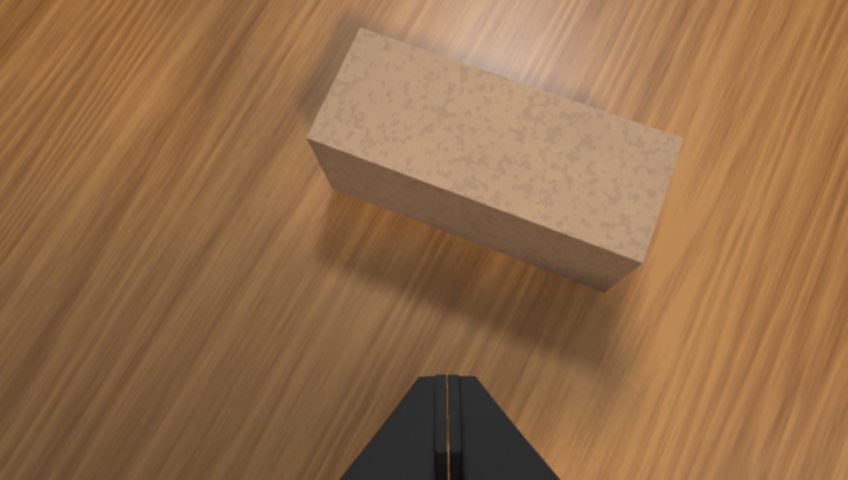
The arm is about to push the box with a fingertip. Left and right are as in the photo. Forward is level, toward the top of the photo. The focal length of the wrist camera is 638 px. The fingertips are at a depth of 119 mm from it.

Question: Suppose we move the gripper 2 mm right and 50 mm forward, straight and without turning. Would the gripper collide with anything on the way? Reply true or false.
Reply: true
